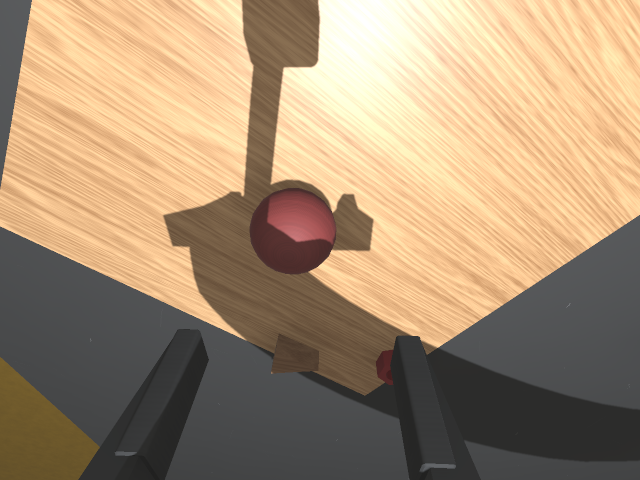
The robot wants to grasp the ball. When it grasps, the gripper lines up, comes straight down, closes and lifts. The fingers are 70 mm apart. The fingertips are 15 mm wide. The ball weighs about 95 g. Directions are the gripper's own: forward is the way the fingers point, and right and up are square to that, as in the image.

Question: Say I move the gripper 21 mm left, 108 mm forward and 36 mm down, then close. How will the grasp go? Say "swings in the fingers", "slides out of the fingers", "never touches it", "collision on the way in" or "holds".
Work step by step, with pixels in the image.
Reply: Open fingertips: (235, 251) and (332, 253)
Their height above the table: 60 mm
Way in: clear.
The fingers overlap it by 7 mm from their tips.
They meet a corner or a slope.
That's too steep for friction to hold.
Answer: slides out of the fingers
